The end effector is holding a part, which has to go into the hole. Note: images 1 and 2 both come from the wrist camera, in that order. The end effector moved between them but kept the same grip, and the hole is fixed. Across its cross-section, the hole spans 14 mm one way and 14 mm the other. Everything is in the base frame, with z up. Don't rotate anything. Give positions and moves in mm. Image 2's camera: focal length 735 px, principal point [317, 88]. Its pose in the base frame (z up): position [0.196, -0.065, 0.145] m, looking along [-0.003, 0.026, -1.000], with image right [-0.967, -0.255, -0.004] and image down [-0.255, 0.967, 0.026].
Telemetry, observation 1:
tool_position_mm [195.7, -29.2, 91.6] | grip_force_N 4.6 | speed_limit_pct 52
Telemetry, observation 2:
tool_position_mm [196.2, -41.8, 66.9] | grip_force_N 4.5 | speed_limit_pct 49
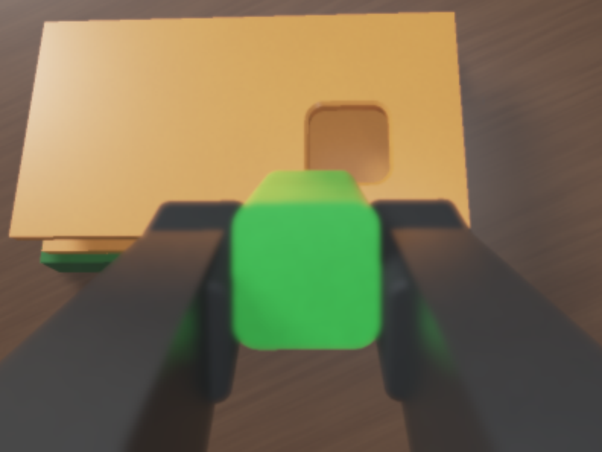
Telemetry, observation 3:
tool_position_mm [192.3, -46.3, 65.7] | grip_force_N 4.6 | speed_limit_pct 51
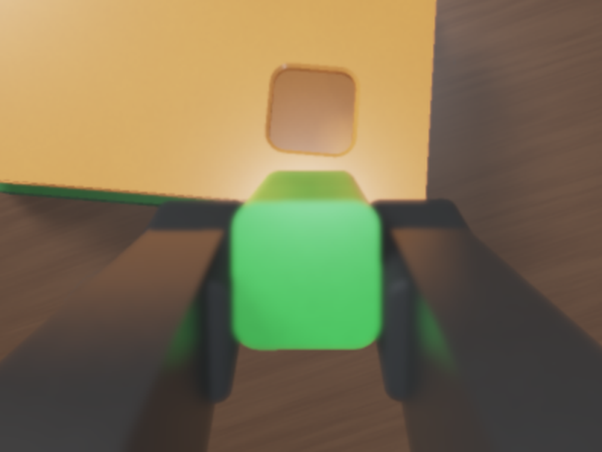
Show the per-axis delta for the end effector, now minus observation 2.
[-3.9, -4.5, -1.2]

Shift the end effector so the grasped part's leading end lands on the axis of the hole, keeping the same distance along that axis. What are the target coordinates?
[196.3, -63.4, 61.9]

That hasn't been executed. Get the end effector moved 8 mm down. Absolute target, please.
[192.3, -46.3, 57.7]
